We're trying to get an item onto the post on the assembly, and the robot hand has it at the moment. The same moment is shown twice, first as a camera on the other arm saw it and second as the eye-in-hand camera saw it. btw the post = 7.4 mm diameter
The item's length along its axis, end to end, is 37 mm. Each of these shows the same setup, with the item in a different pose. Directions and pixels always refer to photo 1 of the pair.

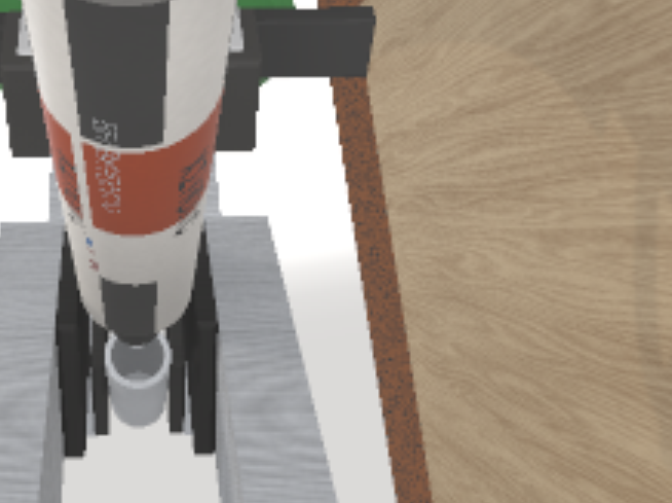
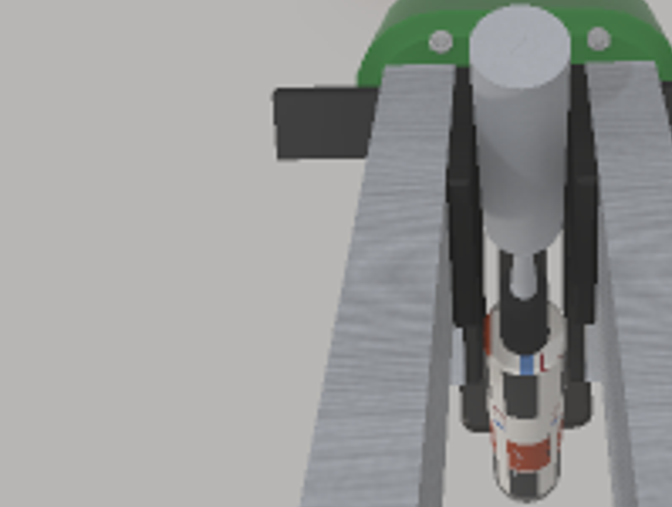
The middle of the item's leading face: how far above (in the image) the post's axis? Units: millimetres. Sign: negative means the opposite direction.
0.2
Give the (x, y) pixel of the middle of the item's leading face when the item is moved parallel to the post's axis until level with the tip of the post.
(137, 340)
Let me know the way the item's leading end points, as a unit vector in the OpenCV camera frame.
[0.01, -0.28, -0.96]

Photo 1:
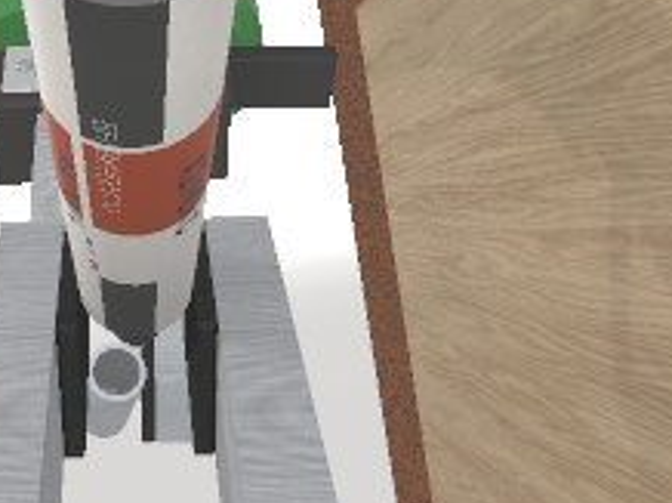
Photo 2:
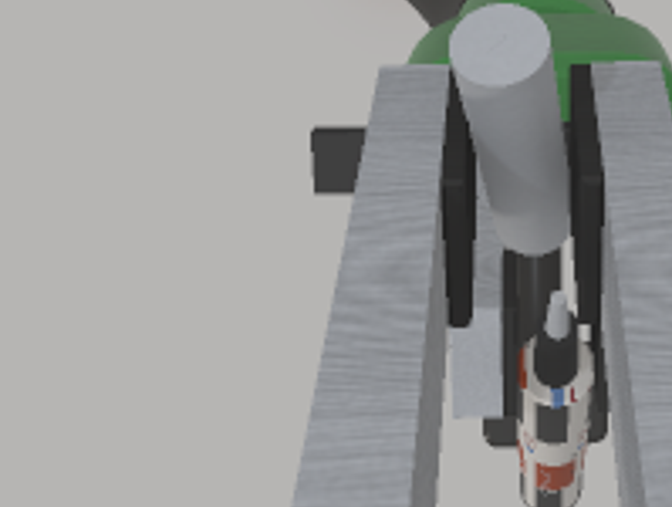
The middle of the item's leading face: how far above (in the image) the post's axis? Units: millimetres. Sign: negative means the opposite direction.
1.8
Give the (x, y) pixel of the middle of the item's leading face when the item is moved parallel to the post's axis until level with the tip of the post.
(112, 328)
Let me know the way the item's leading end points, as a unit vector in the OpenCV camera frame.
[0.10, -0.29, -0.95]

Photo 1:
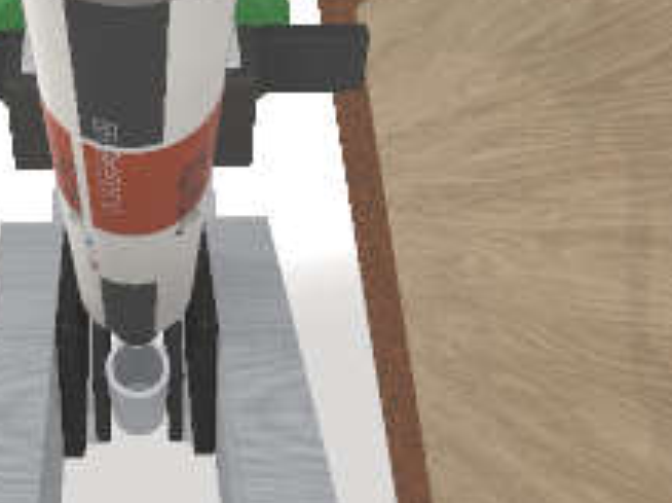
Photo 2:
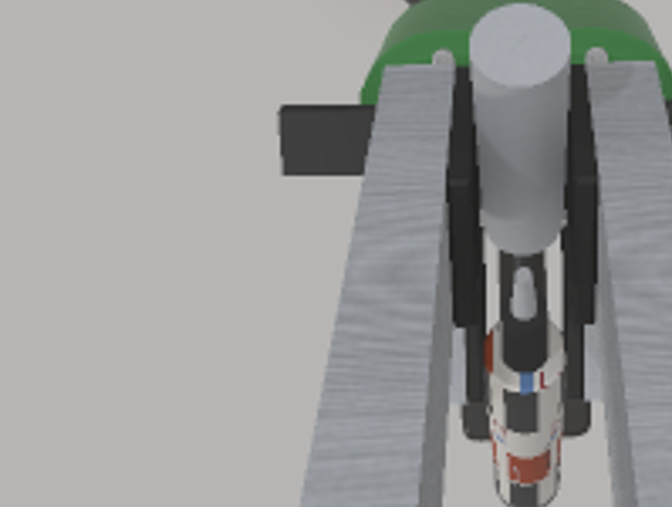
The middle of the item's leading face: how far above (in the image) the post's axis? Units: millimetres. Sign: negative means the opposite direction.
0.0
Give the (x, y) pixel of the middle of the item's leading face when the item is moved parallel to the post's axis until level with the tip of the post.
(137, 341)
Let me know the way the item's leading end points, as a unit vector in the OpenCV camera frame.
[0.01, -0.29, -0.96]
